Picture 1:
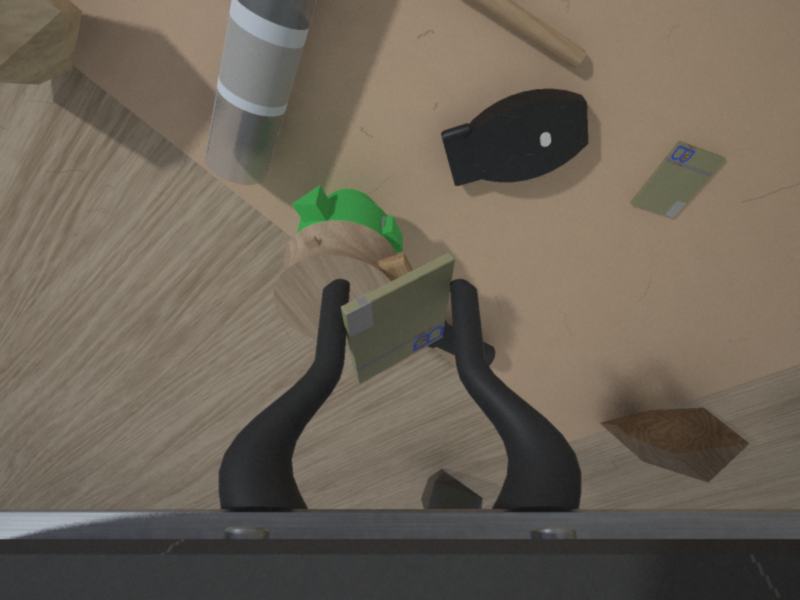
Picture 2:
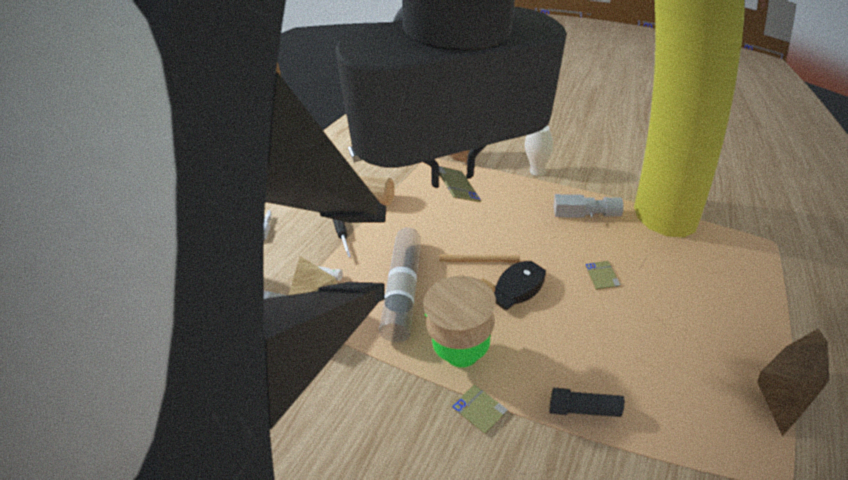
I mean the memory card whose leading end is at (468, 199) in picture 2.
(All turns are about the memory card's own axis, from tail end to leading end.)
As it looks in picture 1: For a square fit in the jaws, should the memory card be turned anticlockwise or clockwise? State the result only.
clockwise
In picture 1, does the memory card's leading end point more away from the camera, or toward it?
away
